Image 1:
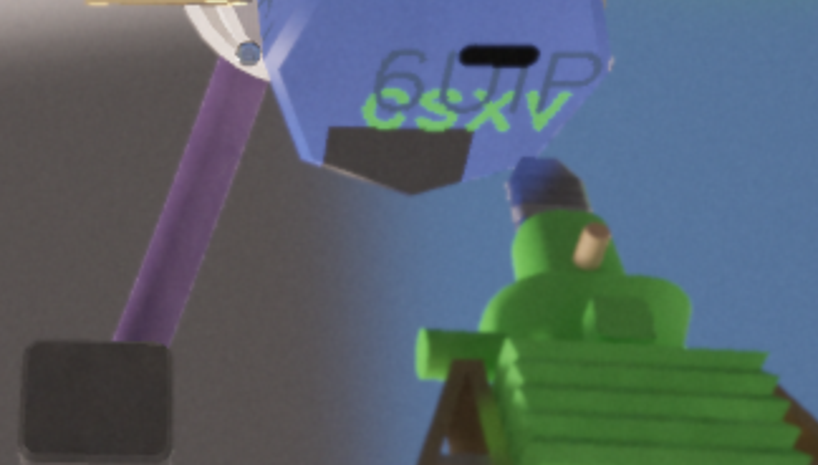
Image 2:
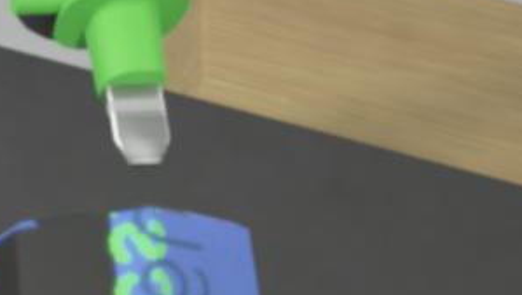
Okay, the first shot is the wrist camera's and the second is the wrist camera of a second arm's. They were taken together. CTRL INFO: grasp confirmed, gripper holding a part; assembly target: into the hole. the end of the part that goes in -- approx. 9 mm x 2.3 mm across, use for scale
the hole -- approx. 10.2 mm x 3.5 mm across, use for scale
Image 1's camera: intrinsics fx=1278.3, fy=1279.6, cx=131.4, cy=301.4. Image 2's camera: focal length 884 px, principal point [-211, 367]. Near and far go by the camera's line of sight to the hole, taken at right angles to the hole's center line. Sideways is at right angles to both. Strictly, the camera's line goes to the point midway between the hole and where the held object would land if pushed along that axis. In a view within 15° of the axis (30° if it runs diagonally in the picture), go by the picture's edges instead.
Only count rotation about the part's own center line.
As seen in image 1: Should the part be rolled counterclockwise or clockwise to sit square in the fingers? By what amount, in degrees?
0°

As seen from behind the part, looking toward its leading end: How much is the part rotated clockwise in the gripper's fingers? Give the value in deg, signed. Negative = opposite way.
0
